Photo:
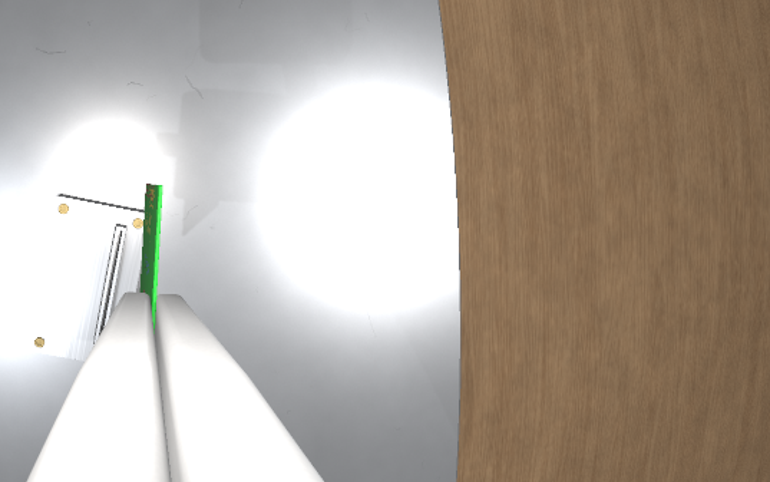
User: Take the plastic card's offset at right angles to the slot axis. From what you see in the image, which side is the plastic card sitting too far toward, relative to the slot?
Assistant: The right
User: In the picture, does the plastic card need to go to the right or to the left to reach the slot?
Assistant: It needs to go to the left.
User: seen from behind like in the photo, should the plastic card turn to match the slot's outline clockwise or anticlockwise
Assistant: clockwise
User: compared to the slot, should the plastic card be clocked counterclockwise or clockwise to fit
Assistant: clockwise
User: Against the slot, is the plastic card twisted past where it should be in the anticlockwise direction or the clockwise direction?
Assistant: anticlockwise
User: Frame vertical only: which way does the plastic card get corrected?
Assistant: Toward the bottom
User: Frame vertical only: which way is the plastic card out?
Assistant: Toward the top
